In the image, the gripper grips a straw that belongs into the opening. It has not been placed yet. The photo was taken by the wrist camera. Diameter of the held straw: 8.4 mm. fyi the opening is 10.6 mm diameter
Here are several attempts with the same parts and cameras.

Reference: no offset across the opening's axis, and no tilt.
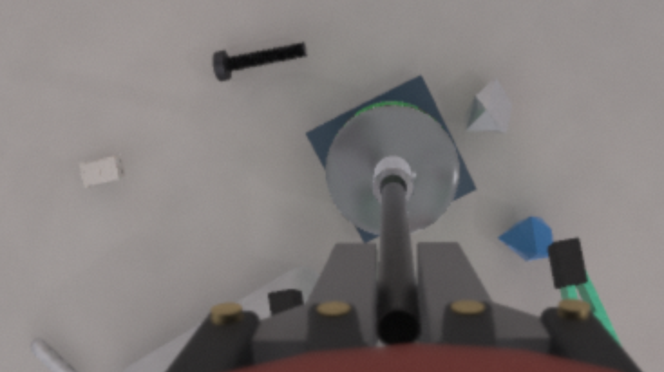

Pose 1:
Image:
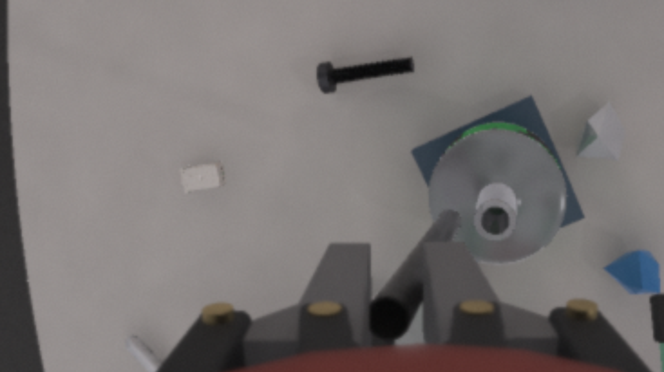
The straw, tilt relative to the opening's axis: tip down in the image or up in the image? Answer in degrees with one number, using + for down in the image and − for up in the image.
6.3
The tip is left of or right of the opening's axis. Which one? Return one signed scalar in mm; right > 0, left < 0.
-16
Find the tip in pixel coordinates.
(449, 220)
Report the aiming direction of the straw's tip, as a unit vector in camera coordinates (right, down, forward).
[0.19, -0.23, 0.95]
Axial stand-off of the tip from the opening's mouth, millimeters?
Can't tell exactly when looking along the axis: probably 0 to 19 mm. A side view would settle it.

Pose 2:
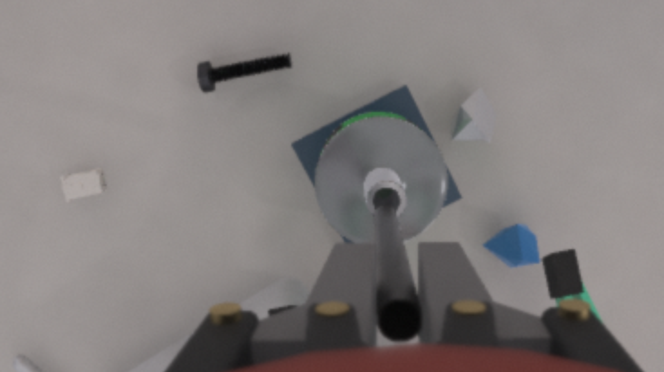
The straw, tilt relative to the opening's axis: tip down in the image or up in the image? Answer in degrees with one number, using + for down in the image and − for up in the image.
4.8
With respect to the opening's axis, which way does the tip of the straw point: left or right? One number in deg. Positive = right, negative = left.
2.1
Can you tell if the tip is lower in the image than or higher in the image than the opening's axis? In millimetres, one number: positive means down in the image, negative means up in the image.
4
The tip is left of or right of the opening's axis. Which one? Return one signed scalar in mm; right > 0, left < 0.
-1
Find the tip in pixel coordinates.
(385, 216)
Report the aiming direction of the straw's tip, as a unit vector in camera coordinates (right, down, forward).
[-0.02, -0.25, 0.97]
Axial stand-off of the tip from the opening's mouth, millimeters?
Can't tell exactly when looking along the axis: probably 4 to 30 mm. A side view would settle it.

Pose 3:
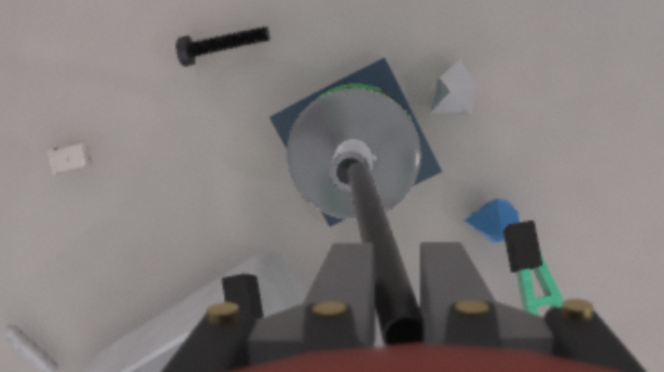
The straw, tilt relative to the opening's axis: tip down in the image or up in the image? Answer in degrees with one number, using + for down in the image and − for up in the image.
-2.6
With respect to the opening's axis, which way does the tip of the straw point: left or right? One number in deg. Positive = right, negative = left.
-5.5
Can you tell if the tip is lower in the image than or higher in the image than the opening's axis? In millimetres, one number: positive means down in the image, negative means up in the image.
-1
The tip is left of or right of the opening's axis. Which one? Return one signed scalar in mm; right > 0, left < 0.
3
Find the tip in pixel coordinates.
(358, 173)
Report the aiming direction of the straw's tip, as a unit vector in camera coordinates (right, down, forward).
[-0.10, -0.40, 0.91]
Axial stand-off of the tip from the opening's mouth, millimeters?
Can't tell exactly when looking along the axis: probably 5 to 30 mm. A side view would settle it.
